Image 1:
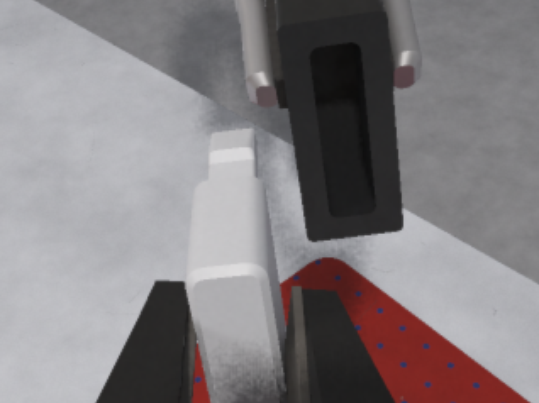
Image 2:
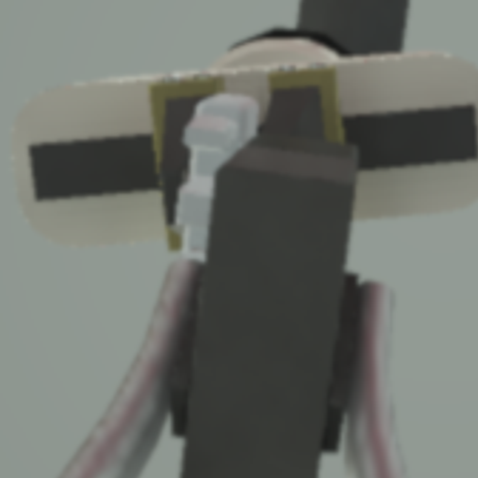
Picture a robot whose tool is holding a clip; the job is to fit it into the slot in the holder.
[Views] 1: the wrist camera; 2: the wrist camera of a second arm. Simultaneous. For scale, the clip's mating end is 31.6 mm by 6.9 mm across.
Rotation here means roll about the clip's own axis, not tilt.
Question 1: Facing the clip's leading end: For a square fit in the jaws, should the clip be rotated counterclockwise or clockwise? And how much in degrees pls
12° counterclockwise
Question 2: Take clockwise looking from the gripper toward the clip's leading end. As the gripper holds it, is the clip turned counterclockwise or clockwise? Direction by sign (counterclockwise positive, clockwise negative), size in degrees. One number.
+12
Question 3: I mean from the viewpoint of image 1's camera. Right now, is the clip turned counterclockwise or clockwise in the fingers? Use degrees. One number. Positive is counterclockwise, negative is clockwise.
+12
